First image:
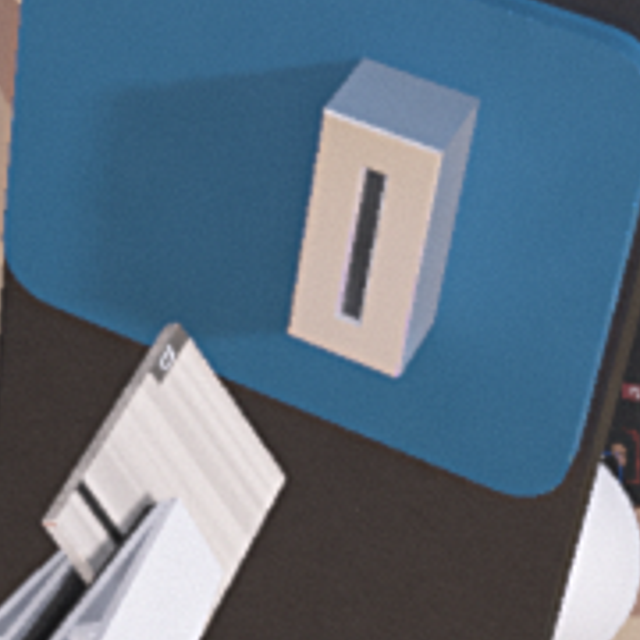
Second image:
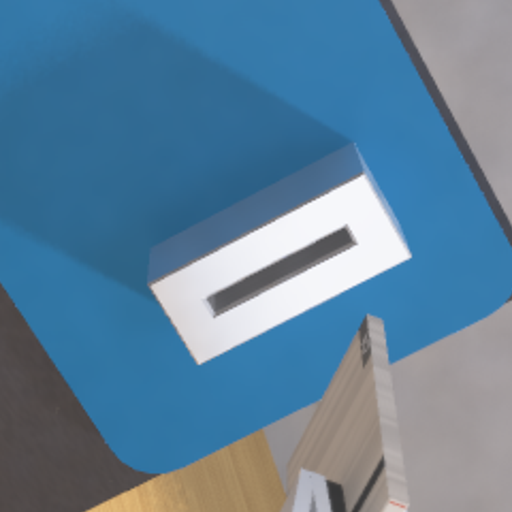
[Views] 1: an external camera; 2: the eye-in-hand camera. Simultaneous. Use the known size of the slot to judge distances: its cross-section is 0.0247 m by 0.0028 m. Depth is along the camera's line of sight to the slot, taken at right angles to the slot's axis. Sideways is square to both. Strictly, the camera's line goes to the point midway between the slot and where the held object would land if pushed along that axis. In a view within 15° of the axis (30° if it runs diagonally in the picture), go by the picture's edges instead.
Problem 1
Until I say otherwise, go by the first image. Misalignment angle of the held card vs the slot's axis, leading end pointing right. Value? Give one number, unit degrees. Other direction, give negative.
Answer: -4
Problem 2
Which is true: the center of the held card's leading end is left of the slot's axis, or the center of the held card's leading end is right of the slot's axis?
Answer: Left
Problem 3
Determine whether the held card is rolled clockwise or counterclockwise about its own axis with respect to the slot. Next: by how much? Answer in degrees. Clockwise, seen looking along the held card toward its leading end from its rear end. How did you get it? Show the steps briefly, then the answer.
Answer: Across its leading end, its midline runs from (172, 323) to (278, 478)
Matched to the slot, that would run from (234, 330) to (219, 469)
So it's rolled about 38° counterclockwise
Answer: Counterclockwise, 38°
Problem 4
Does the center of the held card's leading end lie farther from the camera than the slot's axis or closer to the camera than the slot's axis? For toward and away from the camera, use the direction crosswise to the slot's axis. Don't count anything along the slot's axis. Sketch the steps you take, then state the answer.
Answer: The first image: leading end at (226, 401), slot at (360, 248)
The second image: leading end at (333, 393), slot at (279, 271)
Let g be the gap along the axis, d the offset away from the first image's camera, and s the offset to the right in the first image
s ≈ -2.5 mm
In the first image it looks 23.7 mm out along the axis: 0.66 g + 0.75 d = 23.7
In the second image it looks 4.5 mm across the axis (right is positive): -1.0 d + 0.03 s = 4.5
Solving: g = 41.1 mm, d = -4.6 mm
Answer: Closer
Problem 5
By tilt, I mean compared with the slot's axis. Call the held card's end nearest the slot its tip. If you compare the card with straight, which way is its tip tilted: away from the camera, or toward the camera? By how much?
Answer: Toward the camera, 4 degrees
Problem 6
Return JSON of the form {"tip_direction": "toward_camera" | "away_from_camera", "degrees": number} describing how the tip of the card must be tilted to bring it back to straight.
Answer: {"tip_direction": "away_from_camera", "degrees": 4}
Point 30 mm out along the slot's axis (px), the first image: (266, 382)
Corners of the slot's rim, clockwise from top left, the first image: (364, 170), (384, 177), (357, 323), (338, 315)
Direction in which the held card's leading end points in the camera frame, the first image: [0.42, -0.53, 0.74]
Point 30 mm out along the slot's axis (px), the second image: (293, 371)
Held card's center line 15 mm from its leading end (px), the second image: (338, 476)
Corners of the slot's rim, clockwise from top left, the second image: (205, 300), (345, 228), (353, 242), (214, 314)
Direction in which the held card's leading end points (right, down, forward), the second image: [0.05, -0.34, 0.94]
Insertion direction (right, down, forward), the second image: [-0.01, -0.26, 0.97]
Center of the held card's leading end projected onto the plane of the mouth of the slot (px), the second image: (306, 252)
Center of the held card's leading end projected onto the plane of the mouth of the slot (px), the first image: (360, 215)
